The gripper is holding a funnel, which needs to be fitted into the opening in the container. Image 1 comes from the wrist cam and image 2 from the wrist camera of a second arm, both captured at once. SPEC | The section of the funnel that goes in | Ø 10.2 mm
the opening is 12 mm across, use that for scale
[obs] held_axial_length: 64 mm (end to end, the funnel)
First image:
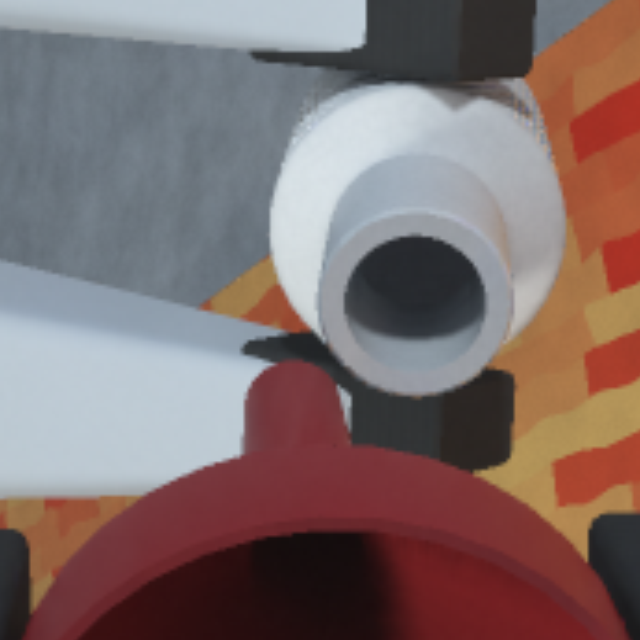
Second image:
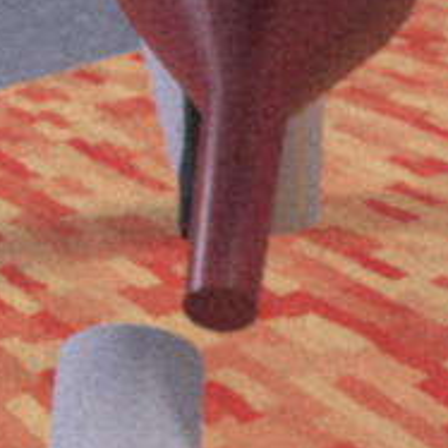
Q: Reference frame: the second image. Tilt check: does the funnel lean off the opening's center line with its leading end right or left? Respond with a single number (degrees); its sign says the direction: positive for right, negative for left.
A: -4
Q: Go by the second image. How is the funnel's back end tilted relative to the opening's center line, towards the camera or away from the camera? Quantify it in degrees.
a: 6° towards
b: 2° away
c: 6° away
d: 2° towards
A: c
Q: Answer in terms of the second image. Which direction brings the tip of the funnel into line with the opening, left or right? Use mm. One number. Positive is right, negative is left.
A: -9
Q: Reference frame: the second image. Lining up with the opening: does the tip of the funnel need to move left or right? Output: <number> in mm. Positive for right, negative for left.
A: -9
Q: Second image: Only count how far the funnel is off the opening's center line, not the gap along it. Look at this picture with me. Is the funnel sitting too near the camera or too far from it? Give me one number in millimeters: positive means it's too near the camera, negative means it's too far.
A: +10 mm
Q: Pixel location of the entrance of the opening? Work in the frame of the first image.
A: [415, 304]
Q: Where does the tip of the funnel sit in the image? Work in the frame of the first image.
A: [292, 405]
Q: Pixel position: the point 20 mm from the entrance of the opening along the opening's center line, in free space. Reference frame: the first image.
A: [413, 375]
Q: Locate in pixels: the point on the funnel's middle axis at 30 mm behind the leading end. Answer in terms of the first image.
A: [307, 563]
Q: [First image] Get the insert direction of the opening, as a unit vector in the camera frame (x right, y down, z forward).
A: [0.08, -0.28, 0.96]
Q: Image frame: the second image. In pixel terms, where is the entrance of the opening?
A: [131, 359]
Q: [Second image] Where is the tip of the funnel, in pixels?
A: [219, 309]
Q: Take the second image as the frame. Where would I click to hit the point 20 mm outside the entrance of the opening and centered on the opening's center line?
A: [142, 213]
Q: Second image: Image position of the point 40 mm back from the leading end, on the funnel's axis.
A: [253, 50]
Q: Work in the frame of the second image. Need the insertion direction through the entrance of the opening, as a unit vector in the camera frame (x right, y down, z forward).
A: [-0.09, 0.89, -0.45]
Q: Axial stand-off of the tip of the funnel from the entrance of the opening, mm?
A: 1 mm
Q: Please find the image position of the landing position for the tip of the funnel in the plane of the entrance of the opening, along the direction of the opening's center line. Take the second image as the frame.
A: [219, 320]
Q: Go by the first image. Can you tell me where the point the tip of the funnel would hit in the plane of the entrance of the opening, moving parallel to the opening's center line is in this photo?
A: [293, 400]
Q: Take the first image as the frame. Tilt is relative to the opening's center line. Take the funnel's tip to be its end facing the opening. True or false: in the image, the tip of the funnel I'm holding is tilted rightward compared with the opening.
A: False
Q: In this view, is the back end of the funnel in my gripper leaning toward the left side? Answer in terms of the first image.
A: No
